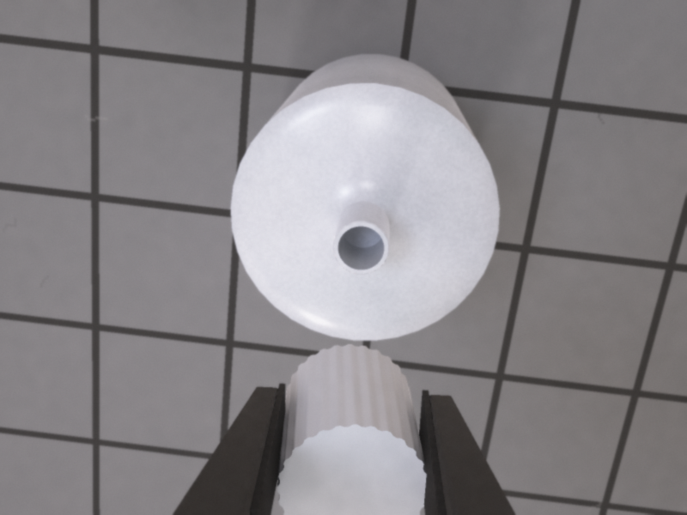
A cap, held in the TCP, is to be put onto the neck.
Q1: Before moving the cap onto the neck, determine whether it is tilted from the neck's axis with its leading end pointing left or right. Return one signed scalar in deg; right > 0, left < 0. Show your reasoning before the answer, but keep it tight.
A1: Leading end at (348, 400)
20 mm back along its center line: (352, 488)
If it were straight, that would be at (339, 487)
The difference has a component of 13.0 px right
At about 8.5 px/mm, that's 13.0 / 8.5 = 1.5 mm
Its rear end leans asin(1.5 / 20) = 4° that way, so its leading end points left
So: -4
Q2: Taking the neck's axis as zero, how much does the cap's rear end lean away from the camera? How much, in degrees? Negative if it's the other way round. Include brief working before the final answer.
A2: Leading end at (348, 400)
20 mm back along its center line: (352, 488)
If it were straight, that would be at (339, 487)
The difference has a component of 0.0 px closer to the camera
At about 7.1 px/mm, that's 0.0 / 7.1 = 0.0 mm
Its rear end leans asin(0.0 / 20) = 0° that way
So: 0
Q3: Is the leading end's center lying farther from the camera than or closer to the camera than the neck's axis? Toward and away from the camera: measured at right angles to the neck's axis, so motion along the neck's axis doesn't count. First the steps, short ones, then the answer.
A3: Leading end at (348, 400), neck at (361, 248)
Gap along the axis ≈ 42.1 mm
Pushed straight on, it lands at (358, 288)
Its miss has a component of 40.3 px farther from the camera
Scale that way ≈ 4.86 px/mm
Offset = 40.3 / 4.86 = 8.3 mm
So: Farther
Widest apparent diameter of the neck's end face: 57 px
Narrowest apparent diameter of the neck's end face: 53 px
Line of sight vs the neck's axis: 19°
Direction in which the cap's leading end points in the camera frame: [-0.02, -0.35, 0.94]
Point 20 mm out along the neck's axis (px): (357, 288)
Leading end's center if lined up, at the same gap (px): (351, 348)
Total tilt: 4°
